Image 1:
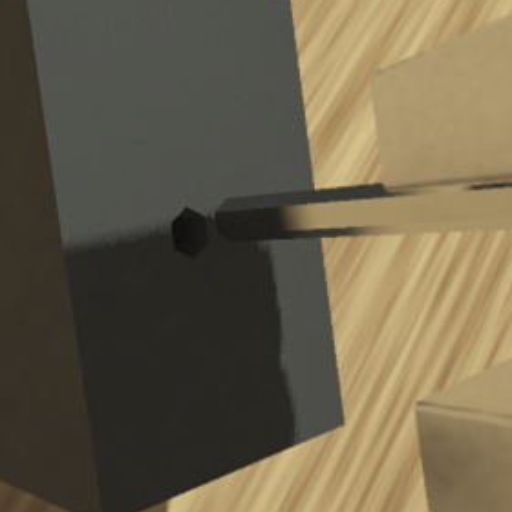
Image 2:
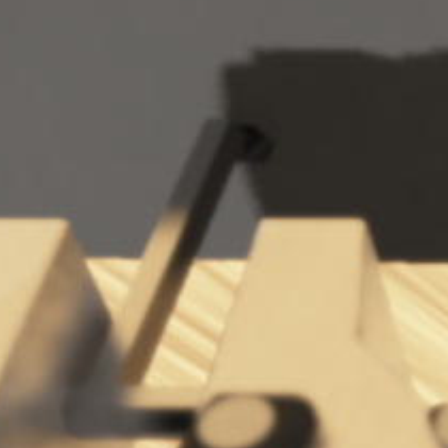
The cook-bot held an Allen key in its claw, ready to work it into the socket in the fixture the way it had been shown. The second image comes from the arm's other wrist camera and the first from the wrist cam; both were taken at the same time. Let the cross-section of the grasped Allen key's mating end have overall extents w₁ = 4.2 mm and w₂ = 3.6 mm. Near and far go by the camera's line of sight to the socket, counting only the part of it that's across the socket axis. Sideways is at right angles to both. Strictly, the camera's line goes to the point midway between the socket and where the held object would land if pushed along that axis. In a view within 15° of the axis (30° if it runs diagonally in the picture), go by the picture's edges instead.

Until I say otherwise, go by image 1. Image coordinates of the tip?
(227, 220)

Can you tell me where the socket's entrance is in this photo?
(190, 232)

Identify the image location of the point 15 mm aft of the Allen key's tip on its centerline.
(362, 210)

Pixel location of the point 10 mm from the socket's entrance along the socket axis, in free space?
(267, 228)

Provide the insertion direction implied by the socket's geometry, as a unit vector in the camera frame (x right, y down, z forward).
[-0.55, 0.03, 0.83]

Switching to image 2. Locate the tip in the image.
(224, 134)

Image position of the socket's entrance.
(246, 144)

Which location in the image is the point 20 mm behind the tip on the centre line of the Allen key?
(157, 286)

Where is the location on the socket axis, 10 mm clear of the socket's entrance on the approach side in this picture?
(217, 218)

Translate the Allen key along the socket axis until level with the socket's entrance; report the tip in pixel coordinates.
(230, 118)

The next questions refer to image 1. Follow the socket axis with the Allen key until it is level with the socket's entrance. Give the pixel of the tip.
(211, 221)

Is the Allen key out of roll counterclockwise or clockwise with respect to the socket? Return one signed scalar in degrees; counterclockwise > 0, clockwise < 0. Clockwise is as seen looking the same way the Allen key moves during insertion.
+1.2

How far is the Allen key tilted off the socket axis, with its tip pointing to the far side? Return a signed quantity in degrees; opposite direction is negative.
-2.0

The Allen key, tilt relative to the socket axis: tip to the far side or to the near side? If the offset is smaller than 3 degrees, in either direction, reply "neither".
neither

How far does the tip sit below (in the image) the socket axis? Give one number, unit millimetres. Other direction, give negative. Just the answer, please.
-1

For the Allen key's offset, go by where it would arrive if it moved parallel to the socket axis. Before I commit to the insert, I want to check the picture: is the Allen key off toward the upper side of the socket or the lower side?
It's off toward the upper side in the picture.

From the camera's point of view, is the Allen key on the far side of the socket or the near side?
The far side
